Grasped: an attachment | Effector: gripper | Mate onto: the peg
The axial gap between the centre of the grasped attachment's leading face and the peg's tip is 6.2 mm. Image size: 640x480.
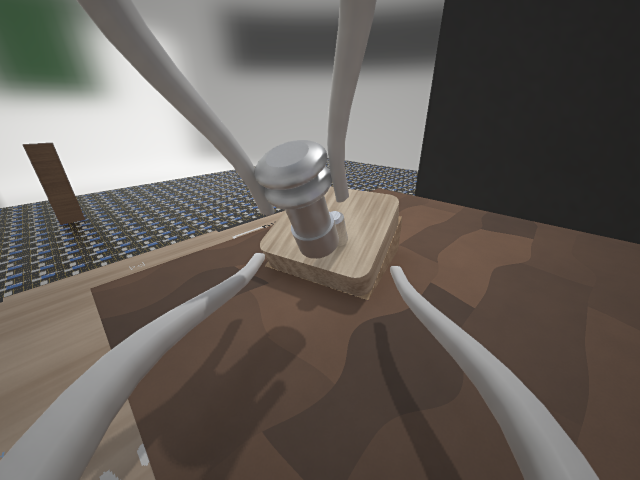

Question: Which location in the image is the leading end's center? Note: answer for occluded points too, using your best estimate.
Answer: [318, 242]
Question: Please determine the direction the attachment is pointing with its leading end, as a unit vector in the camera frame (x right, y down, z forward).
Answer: [0.23, 0.65, 0.72]
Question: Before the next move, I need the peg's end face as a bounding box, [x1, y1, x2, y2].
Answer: [327, 211, 340, 220]
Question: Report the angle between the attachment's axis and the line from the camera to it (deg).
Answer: 42.3°
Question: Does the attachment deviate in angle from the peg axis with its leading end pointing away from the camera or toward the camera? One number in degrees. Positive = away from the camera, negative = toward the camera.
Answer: 0.9
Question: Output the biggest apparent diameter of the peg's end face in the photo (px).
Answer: 13 px
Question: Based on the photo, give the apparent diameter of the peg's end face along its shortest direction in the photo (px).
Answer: 9 px
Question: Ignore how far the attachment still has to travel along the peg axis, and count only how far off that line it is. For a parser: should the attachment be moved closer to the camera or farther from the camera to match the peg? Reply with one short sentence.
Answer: It should be moved farther from the camera.
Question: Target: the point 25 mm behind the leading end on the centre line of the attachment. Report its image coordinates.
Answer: [307, 210]
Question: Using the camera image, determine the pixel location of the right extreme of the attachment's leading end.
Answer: [338, 236]
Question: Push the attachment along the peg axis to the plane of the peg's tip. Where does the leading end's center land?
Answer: [321, 249]
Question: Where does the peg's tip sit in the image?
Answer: [333, 215]
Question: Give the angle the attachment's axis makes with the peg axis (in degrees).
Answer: 1.7°
